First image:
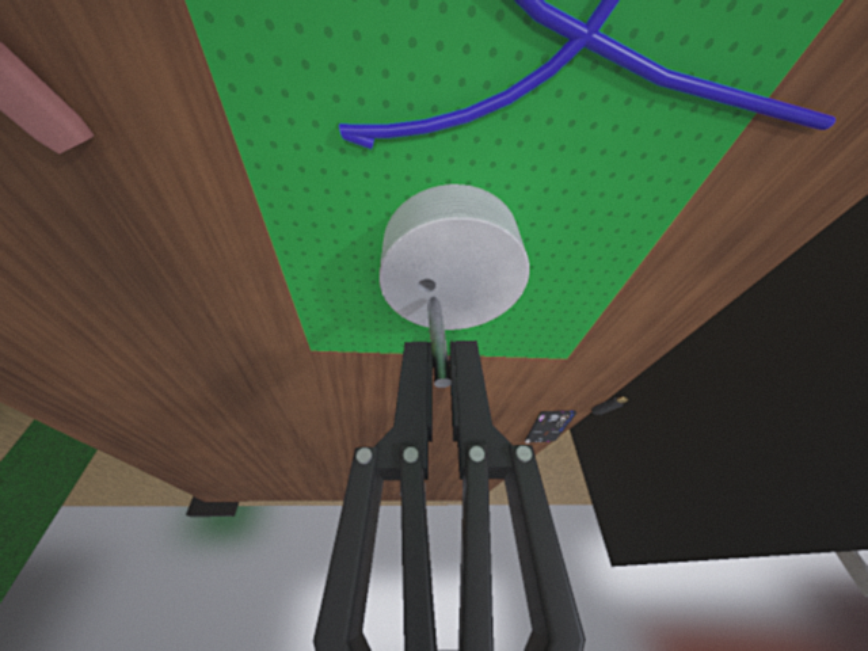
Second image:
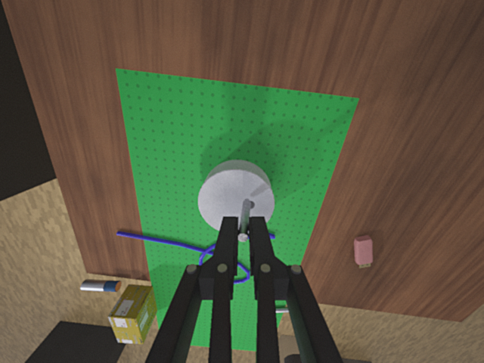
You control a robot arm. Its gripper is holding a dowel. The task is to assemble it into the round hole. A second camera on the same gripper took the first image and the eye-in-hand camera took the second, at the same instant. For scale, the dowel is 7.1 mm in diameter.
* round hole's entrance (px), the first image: (426, 285)
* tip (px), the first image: (433, 299)
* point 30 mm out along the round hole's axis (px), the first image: (427, 332)
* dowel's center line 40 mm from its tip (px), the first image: (440, 365)
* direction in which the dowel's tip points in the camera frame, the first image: [-0.08, -0.77, 0.64]
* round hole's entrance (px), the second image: (250, 205)
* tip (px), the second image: (247, 200)
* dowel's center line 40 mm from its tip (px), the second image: (243, 229)
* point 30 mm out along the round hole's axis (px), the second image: (250, 225)
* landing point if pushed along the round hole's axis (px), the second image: (247, 198)
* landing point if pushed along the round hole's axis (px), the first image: (433, 295)
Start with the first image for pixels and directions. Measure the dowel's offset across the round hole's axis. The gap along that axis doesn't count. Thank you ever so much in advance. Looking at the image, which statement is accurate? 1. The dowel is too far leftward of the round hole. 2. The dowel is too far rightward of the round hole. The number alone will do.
2
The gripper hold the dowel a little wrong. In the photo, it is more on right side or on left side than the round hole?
Right side
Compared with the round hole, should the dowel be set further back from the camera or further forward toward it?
Further forward
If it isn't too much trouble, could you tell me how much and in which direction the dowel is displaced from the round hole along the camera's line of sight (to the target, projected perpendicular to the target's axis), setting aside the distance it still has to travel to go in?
6.8 mm away from the camera
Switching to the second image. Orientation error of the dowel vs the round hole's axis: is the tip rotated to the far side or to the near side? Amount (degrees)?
0°
